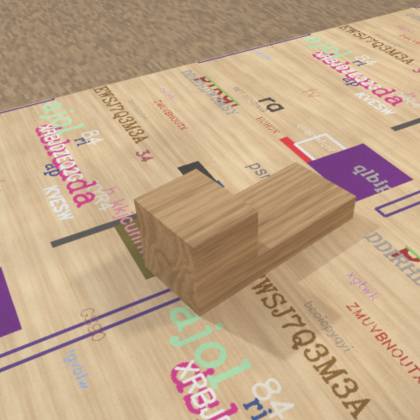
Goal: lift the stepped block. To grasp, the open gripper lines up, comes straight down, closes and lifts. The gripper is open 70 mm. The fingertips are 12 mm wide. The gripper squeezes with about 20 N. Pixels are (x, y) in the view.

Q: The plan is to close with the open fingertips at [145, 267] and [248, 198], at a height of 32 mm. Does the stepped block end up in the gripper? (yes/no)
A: yes
